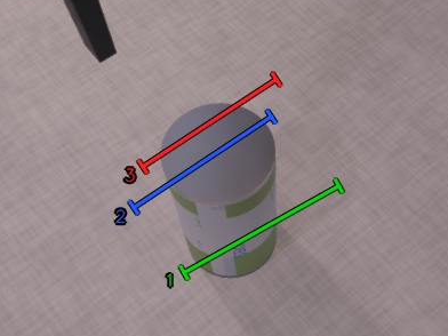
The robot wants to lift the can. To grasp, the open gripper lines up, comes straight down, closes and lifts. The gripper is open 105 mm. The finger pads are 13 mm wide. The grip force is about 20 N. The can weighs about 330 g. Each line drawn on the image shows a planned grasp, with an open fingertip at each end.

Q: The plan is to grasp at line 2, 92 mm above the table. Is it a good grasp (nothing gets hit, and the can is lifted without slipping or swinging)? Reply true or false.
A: true
